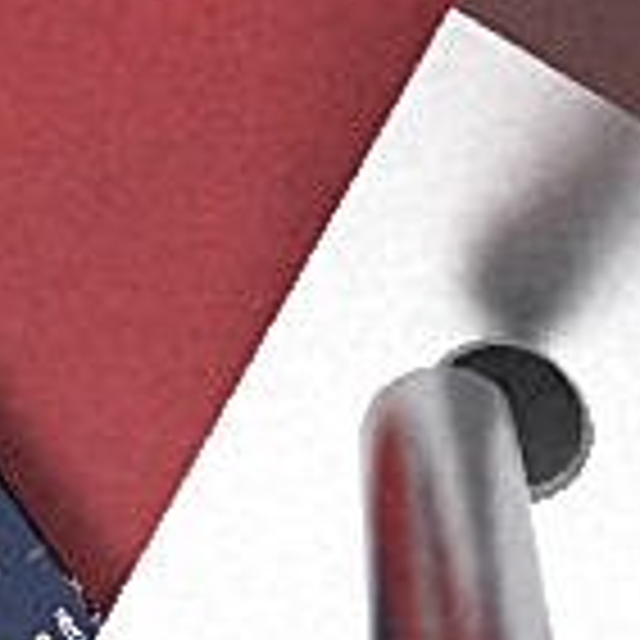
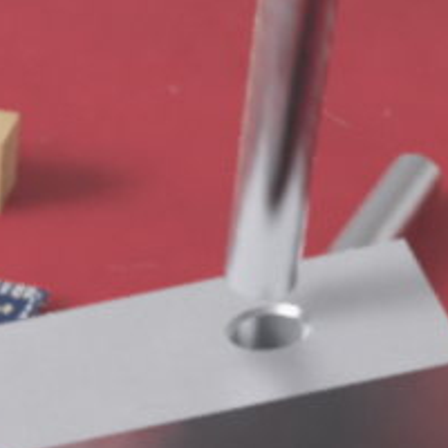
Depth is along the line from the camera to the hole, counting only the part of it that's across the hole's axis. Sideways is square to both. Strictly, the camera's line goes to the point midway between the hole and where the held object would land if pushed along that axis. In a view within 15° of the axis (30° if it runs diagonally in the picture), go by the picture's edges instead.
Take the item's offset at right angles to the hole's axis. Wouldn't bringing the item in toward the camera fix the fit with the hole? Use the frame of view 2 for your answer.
Yes
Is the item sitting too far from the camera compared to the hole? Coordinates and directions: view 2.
Yes
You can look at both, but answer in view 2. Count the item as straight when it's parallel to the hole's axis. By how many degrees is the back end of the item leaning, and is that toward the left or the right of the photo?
11°, toward the right.
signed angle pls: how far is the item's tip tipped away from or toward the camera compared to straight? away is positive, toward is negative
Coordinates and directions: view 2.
+14°
